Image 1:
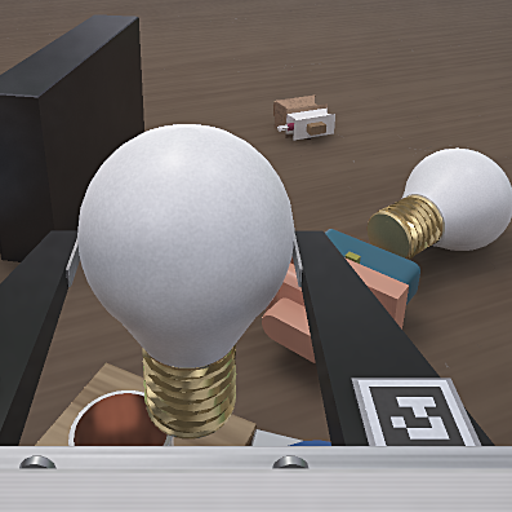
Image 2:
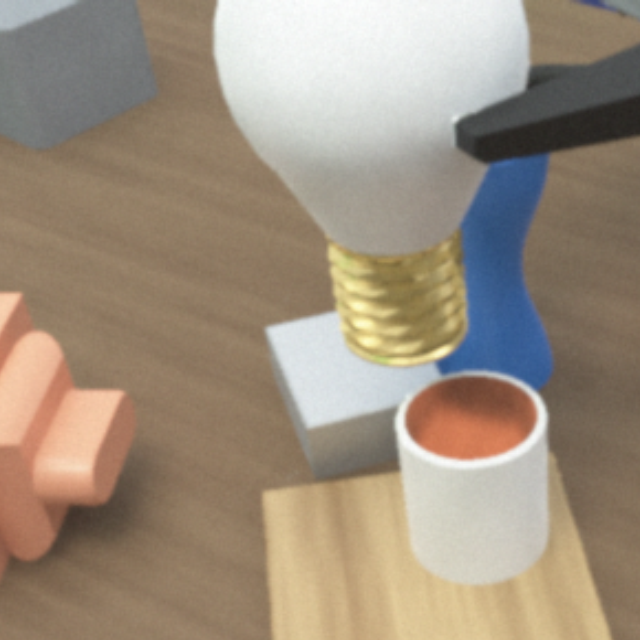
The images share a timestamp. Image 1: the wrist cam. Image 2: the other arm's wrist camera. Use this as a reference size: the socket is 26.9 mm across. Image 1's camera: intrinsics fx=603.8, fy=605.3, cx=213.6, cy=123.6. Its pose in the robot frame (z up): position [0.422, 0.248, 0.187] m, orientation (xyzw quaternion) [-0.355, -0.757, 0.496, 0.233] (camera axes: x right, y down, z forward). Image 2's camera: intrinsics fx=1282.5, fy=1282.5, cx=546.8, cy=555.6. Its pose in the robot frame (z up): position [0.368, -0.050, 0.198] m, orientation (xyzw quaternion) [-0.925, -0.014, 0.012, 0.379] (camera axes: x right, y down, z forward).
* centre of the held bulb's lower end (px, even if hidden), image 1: [190, 402]
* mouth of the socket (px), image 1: [121, 430]
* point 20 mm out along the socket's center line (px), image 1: [116, 378]
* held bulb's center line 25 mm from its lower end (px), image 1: [189, 333]
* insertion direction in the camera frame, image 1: [0.00, 0.92, 0.40]
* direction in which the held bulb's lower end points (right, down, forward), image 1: [0.00, 0.92, 0.40]
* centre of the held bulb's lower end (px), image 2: [405, 332]
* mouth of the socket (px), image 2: [471, 416]
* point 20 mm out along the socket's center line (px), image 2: [465, 333]
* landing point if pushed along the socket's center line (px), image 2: [409, 370]
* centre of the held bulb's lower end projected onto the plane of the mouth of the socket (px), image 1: [190, 426]
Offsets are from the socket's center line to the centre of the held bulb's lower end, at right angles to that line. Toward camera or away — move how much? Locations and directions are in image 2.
16 mm toward the camera.
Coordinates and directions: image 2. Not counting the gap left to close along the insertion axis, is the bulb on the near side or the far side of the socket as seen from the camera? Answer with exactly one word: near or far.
far
